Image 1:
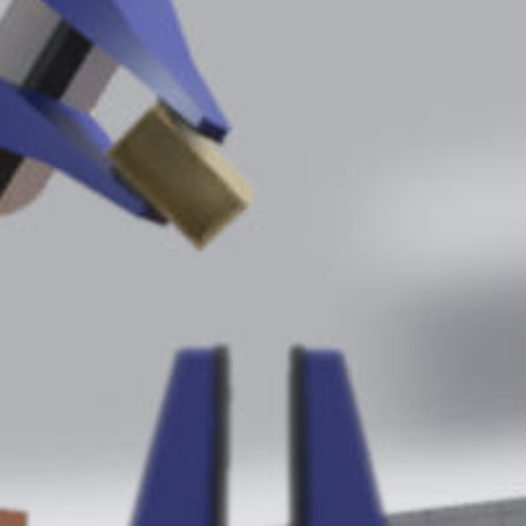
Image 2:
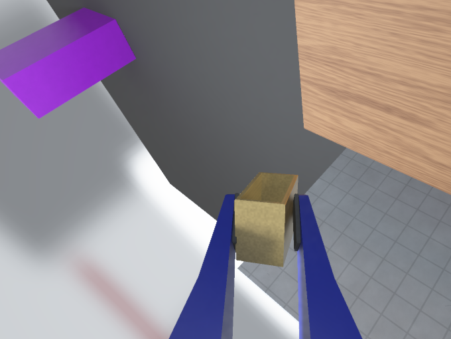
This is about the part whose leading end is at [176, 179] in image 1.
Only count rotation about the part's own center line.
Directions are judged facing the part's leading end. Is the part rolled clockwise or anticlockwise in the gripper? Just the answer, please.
clockwise
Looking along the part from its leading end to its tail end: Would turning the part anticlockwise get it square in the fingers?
yes
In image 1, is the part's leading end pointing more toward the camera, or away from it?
toward
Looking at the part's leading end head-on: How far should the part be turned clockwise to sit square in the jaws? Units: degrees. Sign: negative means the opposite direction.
-13
